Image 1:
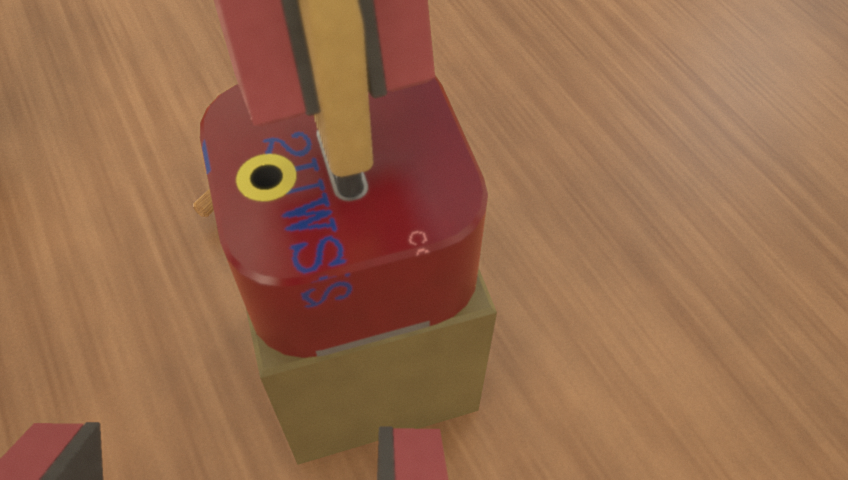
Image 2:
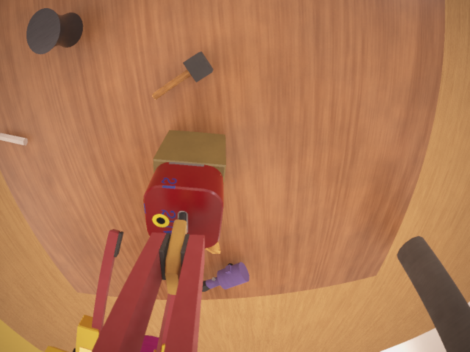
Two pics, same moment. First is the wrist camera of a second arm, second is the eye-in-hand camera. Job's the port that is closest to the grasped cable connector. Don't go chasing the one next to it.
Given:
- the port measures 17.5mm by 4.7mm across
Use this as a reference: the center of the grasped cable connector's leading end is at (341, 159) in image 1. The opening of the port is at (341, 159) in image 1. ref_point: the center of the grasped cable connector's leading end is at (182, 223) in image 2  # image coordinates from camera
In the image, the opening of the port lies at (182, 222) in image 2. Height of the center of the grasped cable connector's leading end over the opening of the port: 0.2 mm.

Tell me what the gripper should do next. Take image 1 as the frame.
It's lined up and straight, so slide it straight in.

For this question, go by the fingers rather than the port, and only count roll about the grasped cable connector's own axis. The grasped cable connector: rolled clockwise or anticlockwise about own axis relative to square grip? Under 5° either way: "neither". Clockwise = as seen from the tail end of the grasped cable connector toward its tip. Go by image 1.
neither
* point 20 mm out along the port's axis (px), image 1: (331, 78)
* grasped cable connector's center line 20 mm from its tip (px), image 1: (331, 78)
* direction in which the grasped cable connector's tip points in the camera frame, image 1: [-0.01, 0.55, 0.83]
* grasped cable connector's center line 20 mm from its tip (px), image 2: (178, 247)
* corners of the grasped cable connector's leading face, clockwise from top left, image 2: (179, 212), (186, 213), (186, 233), (179, 232)
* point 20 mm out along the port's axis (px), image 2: (178, 247)
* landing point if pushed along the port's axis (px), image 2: (182, 223)
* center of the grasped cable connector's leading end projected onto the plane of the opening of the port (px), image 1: (342, 160)

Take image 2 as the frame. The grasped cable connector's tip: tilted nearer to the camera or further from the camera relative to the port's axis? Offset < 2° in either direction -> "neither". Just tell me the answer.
neither
